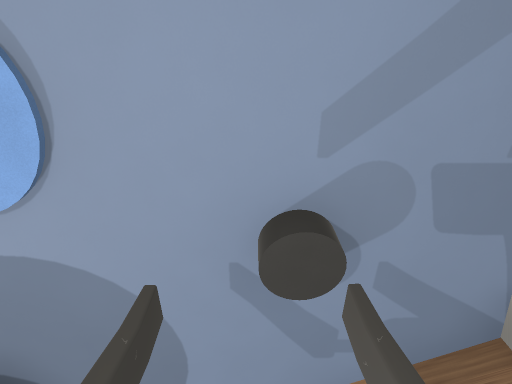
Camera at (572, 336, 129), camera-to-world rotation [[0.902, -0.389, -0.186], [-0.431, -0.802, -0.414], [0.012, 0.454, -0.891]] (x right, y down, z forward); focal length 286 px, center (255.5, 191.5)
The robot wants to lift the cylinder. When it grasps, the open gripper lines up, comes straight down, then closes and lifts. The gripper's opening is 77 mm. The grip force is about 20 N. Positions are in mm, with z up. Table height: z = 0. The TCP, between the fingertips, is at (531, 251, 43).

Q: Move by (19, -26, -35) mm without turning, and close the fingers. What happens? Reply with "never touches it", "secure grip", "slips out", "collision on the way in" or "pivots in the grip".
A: secure grip

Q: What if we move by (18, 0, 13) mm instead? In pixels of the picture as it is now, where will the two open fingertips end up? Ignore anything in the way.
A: (191, 316) and (401, 314)

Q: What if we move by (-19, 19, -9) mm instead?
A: (102, 271) and (282, 270)
